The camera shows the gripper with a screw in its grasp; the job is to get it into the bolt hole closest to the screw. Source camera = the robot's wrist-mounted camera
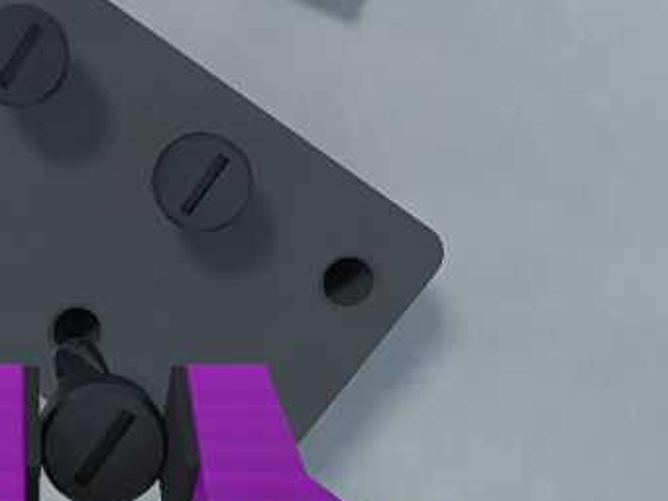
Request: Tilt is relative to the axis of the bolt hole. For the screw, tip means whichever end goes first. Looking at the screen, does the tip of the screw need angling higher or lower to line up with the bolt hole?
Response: Higher
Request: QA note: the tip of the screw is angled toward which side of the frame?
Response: Left
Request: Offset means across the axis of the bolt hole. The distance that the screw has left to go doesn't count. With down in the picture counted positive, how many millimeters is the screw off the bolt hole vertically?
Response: -1 mm
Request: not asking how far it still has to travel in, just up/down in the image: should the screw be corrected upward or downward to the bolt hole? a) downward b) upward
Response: a
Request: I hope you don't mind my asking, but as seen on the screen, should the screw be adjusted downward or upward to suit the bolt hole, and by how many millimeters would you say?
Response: Downward, 1 mm
